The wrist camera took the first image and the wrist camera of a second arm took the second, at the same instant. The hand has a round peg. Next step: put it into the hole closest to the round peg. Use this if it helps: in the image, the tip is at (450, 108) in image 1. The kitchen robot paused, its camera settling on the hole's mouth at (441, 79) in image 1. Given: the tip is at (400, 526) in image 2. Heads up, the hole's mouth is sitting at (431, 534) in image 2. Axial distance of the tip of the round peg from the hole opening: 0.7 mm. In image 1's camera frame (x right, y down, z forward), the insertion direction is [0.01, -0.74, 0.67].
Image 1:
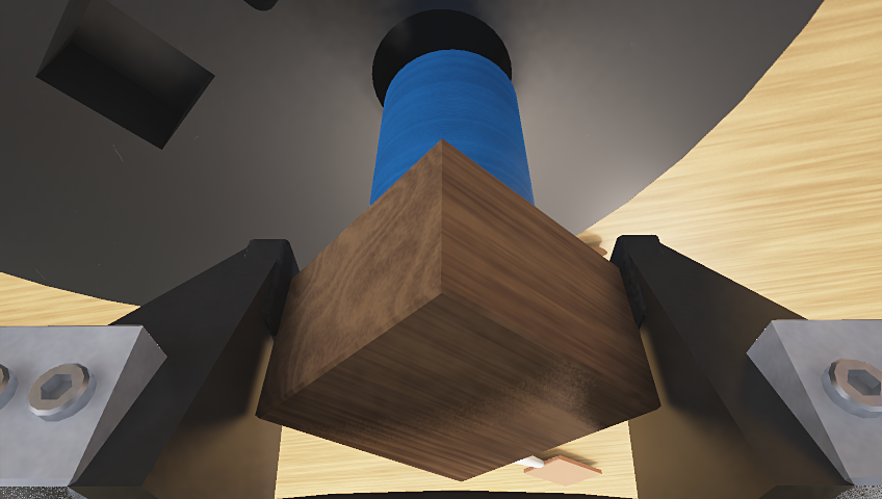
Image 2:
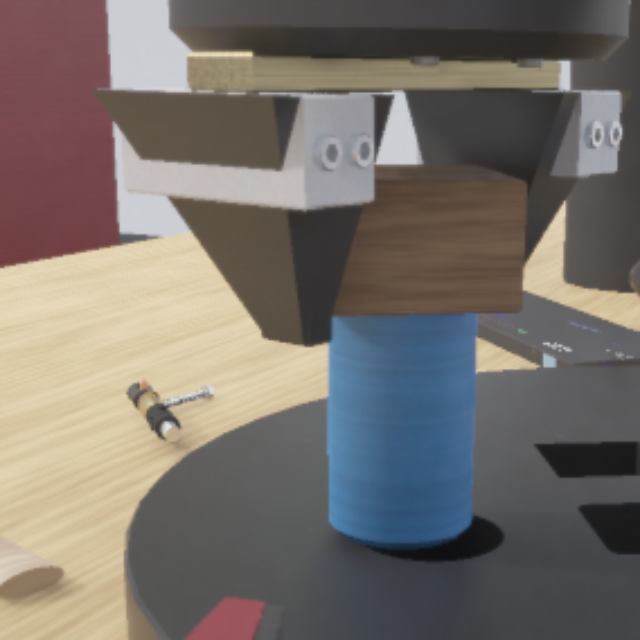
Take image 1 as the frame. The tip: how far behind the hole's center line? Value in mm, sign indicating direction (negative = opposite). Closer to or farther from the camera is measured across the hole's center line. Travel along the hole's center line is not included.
6.7
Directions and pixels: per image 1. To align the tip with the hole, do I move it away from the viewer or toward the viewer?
Toward
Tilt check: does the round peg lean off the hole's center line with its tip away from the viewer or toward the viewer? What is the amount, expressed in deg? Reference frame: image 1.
0.0 degrees
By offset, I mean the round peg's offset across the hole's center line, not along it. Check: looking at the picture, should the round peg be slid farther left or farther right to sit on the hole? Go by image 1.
Farther left
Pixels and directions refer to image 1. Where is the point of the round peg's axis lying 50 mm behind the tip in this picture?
(452, 279)
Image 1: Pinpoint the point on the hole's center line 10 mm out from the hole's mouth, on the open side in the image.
(441, 104)
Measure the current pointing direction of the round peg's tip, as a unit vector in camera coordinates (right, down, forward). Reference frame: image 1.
[0.01, -0.74, 0.67]
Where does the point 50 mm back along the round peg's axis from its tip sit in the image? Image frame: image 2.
(403, 289)
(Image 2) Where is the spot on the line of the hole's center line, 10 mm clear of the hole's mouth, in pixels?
(432, 488)
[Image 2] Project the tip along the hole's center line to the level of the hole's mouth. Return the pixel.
(400, 529)
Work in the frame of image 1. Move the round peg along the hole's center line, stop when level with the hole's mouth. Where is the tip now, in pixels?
(450, 106)
